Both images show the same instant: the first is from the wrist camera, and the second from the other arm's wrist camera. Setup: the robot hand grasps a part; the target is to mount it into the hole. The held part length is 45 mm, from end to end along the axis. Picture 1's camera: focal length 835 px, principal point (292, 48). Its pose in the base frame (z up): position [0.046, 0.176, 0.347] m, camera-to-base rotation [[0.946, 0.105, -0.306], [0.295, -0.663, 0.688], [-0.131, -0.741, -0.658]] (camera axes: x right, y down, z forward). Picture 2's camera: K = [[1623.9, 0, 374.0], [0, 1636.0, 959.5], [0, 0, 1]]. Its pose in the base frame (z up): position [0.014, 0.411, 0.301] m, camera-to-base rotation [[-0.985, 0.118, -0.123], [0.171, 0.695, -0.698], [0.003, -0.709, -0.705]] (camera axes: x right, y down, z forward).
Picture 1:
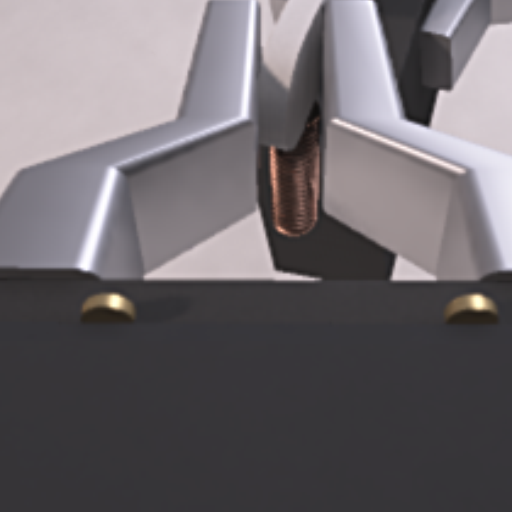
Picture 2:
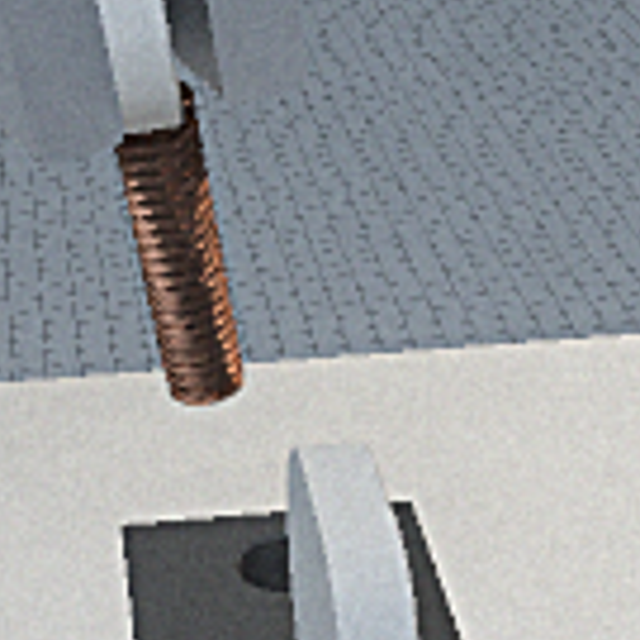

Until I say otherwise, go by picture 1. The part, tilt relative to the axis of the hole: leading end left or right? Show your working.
Leading end at (294, 218)
30 mm back along its center line: (295, 95)
If it were straight, that would be at (269, 96)
The difference has a component of 26.1 px right
At about 6.55 px/mm, that's 26.1 / 6.55 = 4.0 mm
Its rear end leans asin(4.0 / 30) = 8° that way, so its leading end points left
Final answer: left
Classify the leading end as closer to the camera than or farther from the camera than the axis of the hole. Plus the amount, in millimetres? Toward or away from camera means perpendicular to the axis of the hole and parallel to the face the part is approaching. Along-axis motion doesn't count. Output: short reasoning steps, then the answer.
Picture 1: leading end at (294, 218), hole at (316, 117)
Picture 2: leading end at (207, 385), hole at (287, 561)
Let g be the gap along the axis, d the offset away from picture 1's camera, and s the offset to the right in picture 1
s ≈ -7.5 mm
In picture 1 it looks -16.8 mm out along the axis: 0.7 g + 0.71 d + 0.02 s = -16.8
In picture 2 it looks 16.9 mm out along the axis: 0.85 g - 0.45 d - 0.27 s = 16.9
Solving: g = 3.3 mm, d = -26.7 mm
Final answer: closer, 26.7 mm
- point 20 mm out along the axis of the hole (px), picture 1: (304, 43)
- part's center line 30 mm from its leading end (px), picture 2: (140, 59)
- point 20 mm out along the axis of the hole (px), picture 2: (279, 341)
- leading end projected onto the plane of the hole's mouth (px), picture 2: (209, 417)
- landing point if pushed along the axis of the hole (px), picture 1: (296, 229)
